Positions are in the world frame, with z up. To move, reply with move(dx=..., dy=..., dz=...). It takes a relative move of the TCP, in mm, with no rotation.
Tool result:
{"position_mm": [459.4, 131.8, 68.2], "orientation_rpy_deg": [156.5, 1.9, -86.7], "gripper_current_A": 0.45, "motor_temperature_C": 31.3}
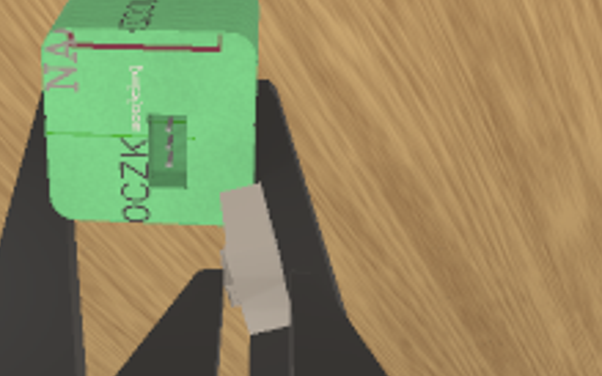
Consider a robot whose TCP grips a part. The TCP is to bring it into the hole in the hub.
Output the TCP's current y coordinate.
131.8 mm
